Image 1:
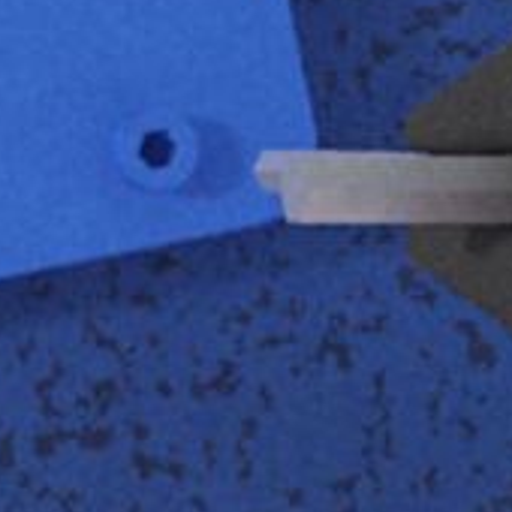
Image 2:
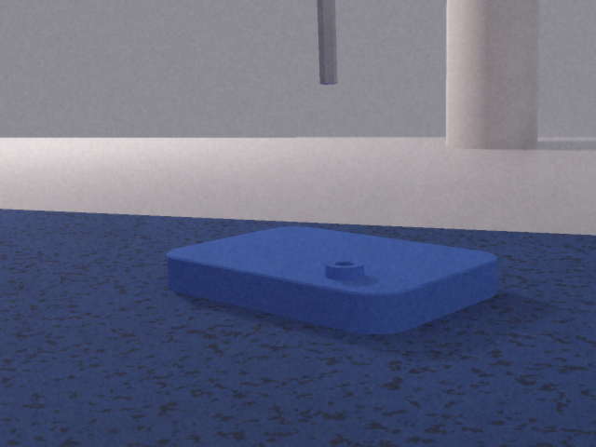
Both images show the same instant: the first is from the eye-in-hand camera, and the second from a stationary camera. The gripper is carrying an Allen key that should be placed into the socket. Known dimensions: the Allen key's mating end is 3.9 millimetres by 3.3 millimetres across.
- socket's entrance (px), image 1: [158, 149]
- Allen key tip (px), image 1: [274, 170]
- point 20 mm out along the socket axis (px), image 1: [214, 143]
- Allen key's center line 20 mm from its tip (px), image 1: [378, 176]
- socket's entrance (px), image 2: [344, 263]
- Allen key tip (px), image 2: [328, 84]
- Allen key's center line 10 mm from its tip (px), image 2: [327, 36]
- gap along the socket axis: 40.0 mm
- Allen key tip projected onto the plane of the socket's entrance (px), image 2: [331, 264]
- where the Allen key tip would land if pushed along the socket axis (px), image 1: [149, 177]
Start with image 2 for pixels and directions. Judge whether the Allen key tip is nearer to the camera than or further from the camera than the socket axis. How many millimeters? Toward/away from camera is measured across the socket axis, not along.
nearer, 1.0 mm
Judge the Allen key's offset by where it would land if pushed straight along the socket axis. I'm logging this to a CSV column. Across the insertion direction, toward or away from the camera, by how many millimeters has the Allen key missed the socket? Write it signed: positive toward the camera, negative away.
1.0
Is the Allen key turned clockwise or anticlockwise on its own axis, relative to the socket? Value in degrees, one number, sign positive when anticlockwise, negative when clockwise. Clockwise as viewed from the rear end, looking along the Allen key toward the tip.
-11.4
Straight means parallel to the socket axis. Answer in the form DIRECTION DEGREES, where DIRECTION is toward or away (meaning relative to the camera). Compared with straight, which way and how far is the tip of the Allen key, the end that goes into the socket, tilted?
away 2.5
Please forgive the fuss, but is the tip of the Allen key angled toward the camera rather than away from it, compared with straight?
No
